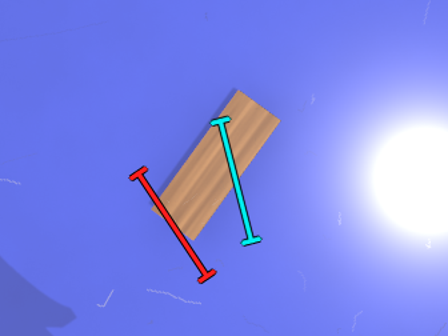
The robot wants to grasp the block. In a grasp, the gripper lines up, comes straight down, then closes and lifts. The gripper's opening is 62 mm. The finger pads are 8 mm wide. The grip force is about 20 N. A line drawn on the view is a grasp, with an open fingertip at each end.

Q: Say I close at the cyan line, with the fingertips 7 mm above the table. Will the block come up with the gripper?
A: No.
